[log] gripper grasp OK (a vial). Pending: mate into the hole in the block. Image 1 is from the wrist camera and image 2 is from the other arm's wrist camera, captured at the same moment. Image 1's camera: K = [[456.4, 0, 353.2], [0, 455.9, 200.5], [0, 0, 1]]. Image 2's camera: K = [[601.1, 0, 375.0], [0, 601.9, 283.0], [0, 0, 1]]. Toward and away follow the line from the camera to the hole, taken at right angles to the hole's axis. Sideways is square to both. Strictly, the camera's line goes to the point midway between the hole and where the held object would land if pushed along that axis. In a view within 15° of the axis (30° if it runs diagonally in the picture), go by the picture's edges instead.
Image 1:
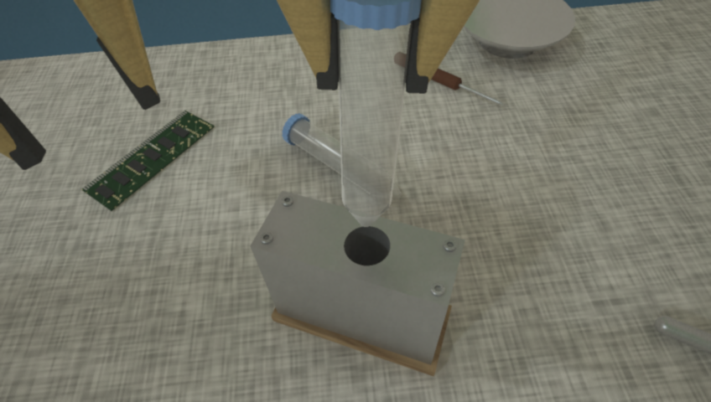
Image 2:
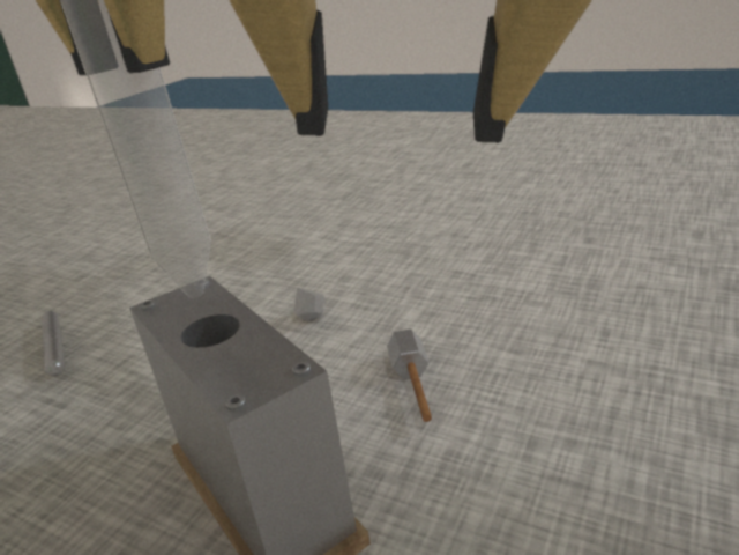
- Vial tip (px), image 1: (365, 222)
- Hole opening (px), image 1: (367, 245)
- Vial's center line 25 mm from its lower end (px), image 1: (367, 183)
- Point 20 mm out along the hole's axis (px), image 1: (366, 218)
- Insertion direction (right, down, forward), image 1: [0.04, 0.61, 0.79]
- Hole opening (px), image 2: (210, 330)
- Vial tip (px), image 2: (196, 294)
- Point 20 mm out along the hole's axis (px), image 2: (195, 279)
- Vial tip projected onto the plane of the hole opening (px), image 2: (207, 333)
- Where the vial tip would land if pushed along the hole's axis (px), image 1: (366, 242)

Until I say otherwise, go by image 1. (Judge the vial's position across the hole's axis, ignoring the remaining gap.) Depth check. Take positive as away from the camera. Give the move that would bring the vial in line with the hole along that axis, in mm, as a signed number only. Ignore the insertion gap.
-2

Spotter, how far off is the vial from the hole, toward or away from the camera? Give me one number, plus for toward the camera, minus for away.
-2 mm

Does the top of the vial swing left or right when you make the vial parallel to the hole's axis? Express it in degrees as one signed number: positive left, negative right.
3

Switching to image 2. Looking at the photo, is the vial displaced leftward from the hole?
Yes

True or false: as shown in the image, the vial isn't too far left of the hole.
False
